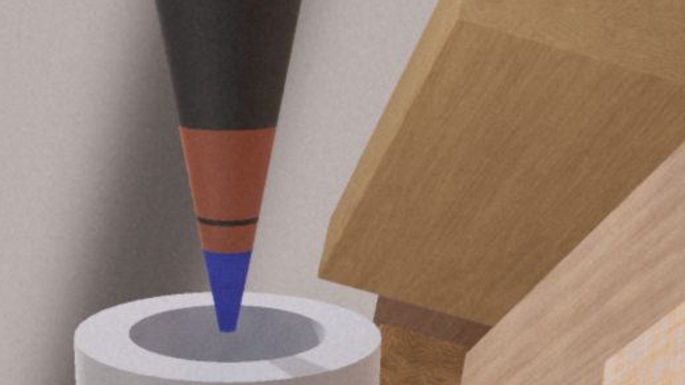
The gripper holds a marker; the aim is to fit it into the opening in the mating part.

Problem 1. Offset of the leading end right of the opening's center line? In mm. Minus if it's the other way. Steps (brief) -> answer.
Leading end at (227, 329), opening at (227, 331)
Gap along the axis ≈ 0.2 mm
Pushed straight in, it lands at (227, 331)
Its miss has a component of 0.0 px right
Scale that way ≈ 8.71 px/mm
Offset = 0.0 / 8.71 = 0.0 mm
Answer: 0.0
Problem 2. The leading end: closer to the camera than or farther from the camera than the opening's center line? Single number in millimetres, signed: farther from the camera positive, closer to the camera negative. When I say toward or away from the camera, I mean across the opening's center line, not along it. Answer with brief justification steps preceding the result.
Leading end at (227, 329), opening at (227, 331)
Gap along the axis ≈ 0.2 mm
Pushed straight in, it lands at (227, 331)
Its miss has a component of 0.0 px closer to the camera
Scale that way ≈ 2.53 px/mm
Offset = 0.0 / 2.53 = 0.0 mm
Answer: 0.0
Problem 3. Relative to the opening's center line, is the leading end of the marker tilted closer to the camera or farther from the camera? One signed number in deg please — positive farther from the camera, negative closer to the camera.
0
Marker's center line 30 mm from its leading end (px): (228, 59)
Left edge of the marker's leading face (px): (219, 329)
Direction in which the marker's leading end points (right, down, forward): [0.00, 0.95, 0.32]
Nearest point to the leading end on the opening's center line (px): (227, 329)
